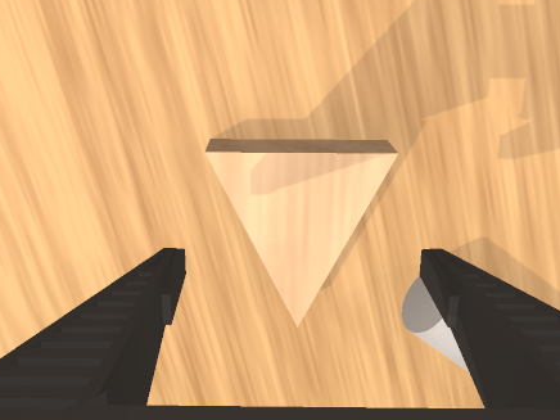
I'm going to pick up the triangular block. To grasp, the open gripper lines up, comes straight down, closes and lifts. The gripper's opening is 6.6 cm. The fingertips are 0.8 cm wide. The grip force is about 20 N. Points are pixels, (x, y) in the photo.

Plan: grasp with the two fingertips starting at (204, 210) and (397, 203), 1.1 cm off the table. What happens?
It's held firmly, and lifts cleanly.
